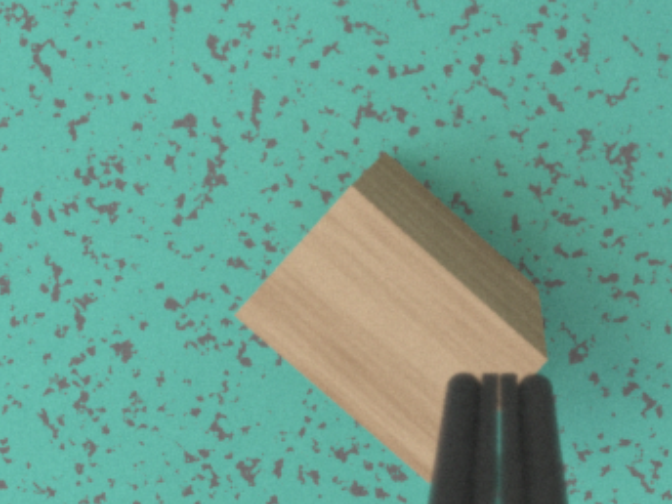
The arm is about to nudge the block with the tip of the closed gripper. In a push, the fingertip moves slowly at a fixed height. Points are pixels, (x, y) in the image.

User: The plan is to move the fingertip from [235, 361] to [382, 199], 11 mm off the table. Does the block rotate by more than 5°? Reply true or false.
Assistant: true
